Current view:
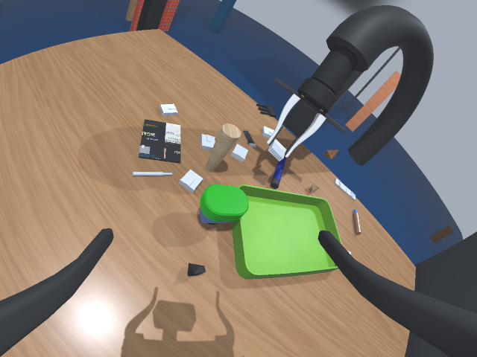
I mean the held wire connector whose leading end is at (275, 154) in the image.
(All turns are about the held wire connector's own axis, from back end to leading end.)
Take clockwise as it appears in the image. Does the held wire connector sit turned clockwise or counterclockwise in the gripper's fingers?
Clockwise
